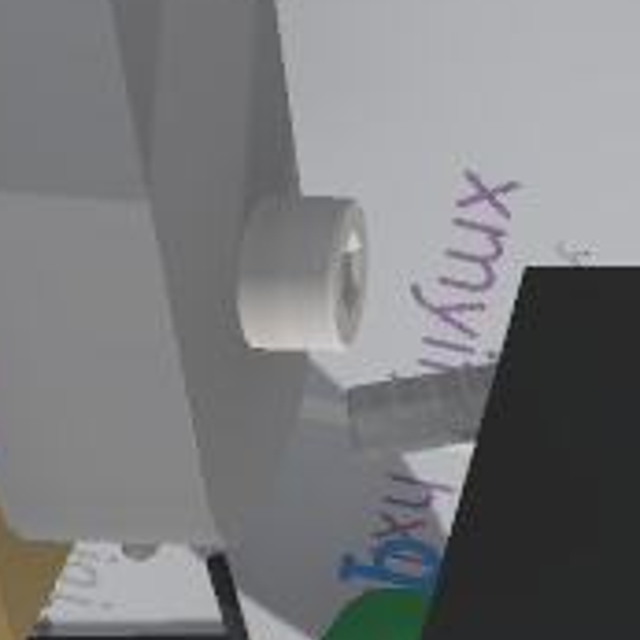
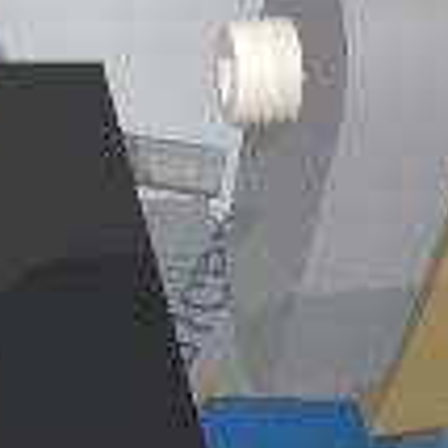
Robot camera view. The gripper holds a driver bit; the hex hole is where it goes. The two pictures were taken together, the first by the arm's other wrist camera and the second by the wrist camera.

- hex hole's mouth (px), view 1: (351, 273)
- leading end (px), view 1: (349, 425)
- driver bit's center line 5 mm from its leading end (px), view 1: (417, 413)
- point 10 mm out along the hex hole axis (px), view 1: (468, 276)
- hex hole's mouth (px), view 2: (225, 73)
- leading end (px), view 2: (223, 174)
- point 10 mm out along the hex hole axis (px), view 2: (142, 77)
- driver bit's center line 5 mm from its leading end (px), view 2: (176, 166)
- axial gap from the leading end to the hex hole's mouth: 3.7 mm
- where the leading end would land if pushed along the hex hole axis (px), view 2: (258, 171)
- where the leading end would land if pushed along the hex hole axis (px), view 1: (299, 423)

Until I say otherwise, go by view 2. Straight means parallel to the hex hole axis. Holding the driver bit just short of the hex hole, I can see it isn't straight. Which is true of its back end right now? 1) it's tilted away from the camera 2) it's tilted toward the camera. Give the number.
1

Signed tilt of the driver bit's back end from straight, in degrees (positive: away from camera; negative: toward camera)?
+12.8°

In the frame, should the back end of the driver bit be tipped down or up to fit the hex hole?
down

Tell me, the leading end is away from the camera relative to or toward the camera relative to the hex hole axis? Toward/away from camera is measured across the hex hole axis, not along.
toward

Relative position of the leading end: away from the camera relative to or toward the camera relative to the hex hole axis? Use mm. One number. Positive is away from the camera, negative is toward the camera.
-13.5
